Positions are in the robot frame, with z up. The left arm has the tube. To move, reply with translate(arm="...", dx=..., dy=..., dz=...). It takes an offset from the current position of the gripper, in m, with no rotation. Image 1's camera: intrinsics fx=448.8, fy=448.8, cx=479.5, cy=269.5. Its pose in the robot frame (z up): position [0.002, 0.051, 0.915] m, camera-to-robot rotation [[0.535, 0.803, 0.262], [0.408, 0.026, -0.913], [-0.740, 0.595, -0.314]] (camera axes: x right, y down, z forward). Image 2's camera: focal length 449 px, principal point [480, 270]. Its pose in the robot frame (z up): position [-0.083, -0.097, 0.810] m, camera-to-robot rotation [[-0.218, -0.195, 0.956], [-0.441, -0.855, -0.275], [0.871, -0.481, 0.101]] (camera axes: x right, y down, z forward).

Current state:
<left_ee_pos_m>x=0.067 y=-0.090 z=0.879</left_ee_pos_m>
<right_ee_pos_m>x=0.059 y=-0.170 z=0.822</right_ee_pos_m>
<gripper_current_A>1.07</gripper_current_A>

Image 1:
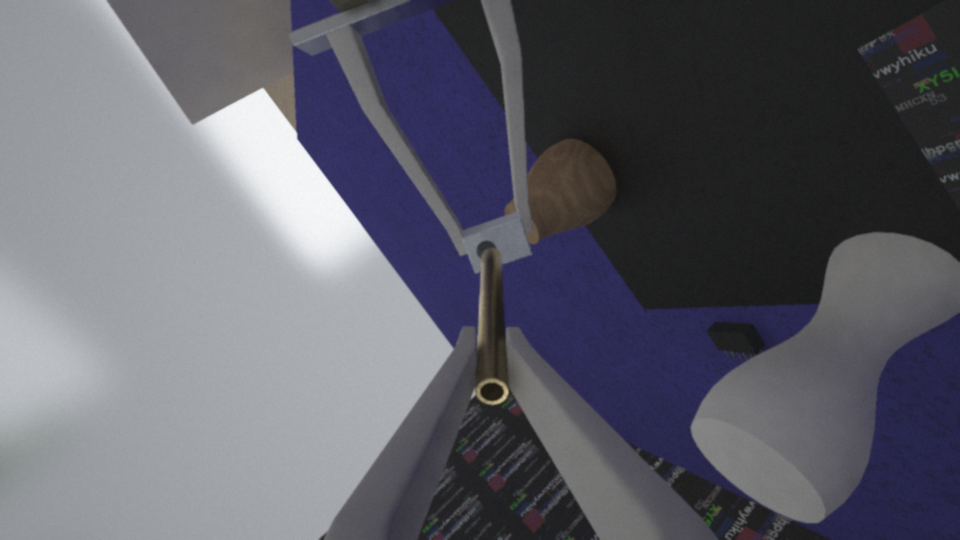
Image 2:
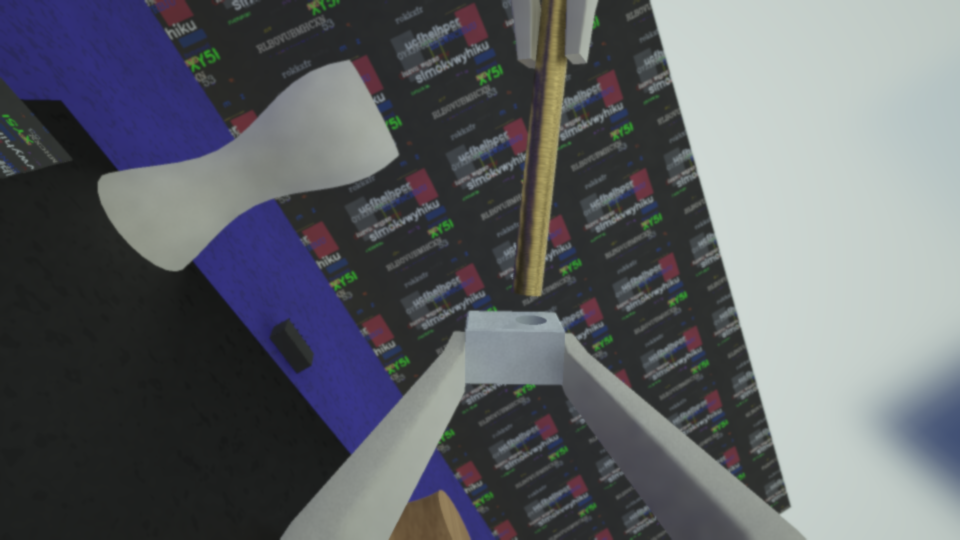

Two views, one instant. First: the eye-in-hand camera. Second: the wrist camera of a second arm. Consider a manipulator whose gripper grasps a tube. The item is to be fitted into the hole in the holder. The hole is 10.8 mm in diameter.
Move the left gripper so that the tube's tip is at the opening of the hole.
translate(arm="left", dx=-0.002, dy=-0.008, dz=-0.003)
